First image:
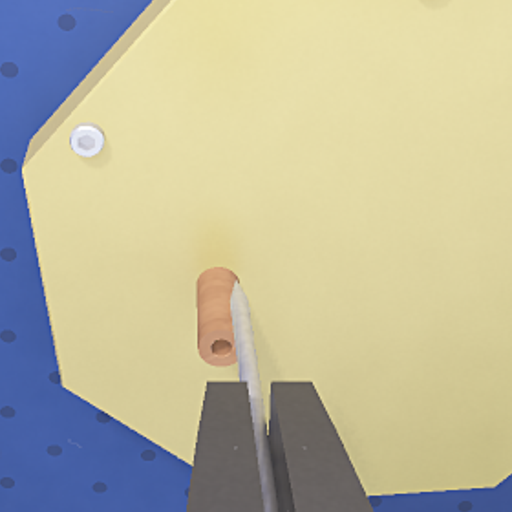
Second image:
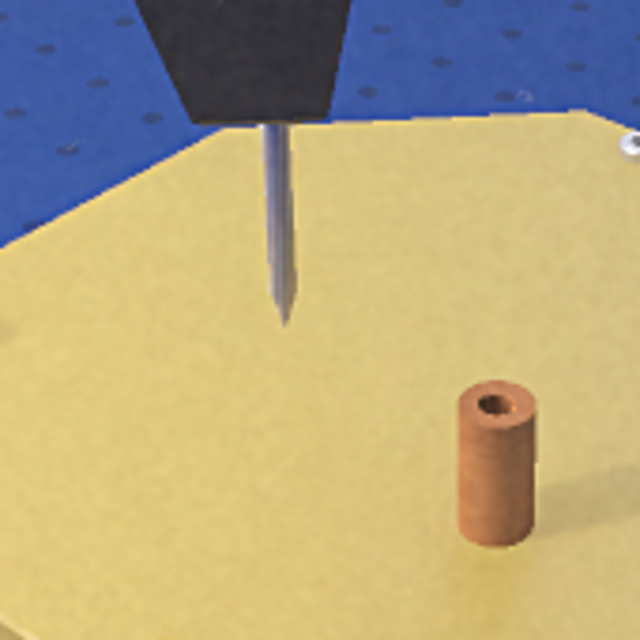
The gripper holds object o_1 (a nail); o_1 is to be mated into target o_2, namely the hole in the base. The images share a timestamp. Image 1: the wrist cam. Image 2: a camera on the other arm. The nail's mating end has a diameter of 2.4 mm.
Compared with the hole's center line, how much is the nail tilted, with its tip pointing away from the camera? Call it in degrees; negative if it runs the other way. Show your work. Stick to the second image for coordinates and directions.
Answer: If it were straight, the nail would be seen about 56° from end-on
It's seen about 58° from end-on
Its rear end leans 58 - 56 = 2° further from the camera, so its tip points nearer to the camera
Answer: -2

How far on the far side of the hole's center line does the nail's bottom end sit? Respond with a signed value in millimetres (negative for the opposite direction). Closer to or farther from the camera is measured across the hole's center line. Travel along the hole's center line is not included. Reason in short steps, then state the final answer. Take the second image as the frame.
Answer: The second image: tip at (285, 325), hole at (496, 403)
The first image: tip at (236, 281), hole at (221, 348)
Let g be the gap along the axis, d the offset away from the second image's camera, and s the offset to the right in the second image
s ≈ -18.7 mm
In the second image it looks 6.7 mm out along the axis: 0.81 g + 0.59 d + 0.03 s = 6.7
In the first image it looks 2.5 mm across the axis (right is positive): 1.0 d - 0.01 s = 2.5
Solving: g = 7.3 mm, d = 2.3 mm
Answer: 2.3

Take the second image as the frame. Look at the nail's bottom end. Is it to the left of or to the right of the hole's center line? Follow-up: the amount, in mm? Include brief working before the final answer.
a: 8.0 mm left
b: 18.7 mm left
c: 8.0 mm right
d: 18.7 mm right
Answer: Tip at (285, 325), hole at (496, 403)
Gap along the axis ≈ 7.5 mm
Pushed straight in, it lands at (289, 393)
Its miss has a component of 207.3 px to the left
Scale that way ≈ 11.11 px/mm
Offset = 207.3 / 11.11 = 18.7 mm
Answer: b
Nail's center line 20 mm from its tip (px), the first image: (252, 402)
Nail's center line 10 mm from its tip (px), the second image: (280, 227)
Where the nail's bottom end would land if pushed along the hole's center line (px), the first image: (233, 245)

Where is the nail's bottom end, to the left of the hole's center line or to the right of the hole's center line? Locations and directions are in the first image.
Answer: Right

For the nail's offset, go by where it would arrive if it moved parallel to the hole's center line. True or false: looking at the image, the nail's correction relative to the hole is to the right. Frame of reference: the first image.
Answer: False
